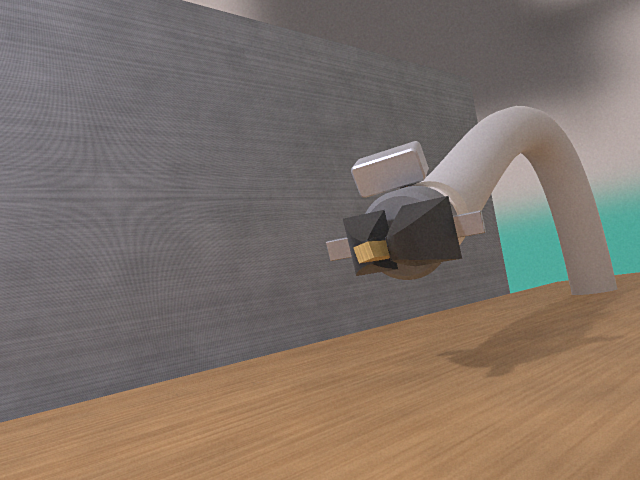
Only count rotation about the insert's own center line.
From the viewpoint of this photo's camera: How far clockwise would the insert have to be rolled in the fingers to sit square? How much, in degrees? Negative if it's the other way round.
11.0
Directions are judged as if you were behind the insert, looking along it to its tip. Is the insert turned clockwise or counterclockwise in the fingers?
Clockwise
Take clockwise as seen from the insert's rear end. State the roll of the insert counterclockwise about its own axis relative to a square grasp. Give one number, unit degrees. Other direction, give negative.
-11.0
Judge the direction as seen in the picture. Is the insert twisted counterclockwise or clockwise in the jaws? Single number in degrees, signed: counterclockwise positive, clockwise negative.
11.0
